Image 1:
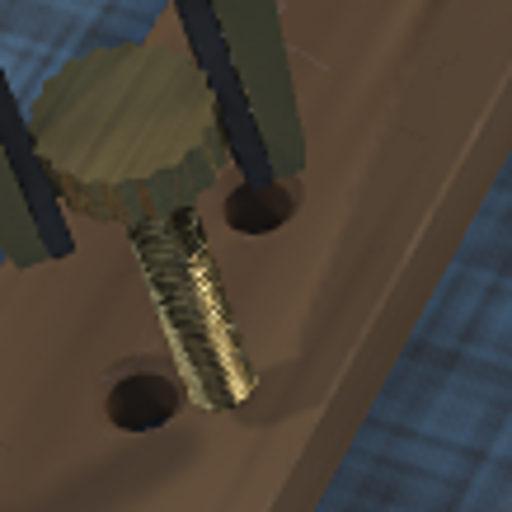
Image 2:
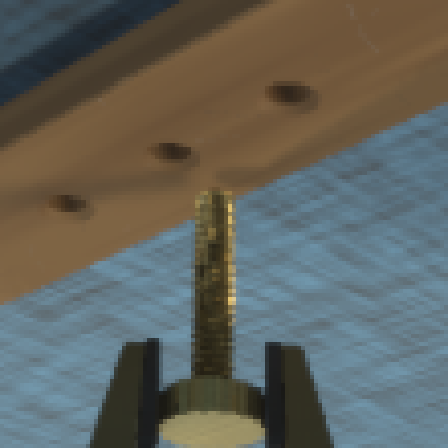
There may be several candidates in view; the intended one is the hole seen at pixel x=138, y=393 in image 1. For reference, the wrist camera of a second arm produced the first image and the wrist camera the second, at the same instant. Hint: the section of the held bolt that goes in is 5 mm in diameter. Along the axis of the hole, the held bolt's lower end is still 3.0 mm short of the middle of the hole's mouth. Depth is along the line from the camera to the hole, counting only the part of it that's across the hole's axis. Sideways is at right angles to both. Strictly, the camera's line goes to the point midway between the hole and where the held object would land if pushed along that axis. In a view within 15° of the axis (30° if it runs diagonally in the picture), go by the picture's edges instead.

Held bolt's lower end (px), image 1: [222, 386]
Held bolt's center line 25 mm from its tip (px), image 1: [136, 151]
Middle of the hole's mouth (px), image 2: [170, 158]
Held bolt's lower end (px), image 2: [215, 198]
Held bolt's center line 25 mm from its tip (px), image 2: [212, 398]
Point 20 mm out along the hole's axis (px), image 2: [163, 314]
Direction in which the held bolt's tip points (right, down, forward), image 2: [0.02, -0.80, 0.60]
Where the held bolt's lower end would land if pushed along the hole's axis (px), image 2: [215, 176]
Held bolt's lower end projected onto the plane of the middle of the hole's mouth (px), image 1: [231, 411]

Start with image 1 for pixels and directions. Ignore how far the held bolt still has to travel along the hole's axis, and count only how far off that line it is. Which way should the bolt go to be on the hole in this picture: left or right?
left

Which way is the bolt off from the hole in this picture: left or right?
right

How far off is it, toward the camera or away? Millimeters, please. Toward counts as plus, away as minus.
+4.3 mm

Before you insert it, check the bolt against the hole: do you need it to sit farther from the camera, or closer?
Farther

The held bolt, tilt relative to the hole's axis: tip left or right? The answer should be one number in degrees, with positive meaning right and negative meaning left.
0

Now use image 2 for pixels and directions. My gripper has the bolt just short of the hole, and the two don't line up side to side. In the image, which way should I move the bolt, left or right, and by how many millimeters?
Left, 5.6 mm
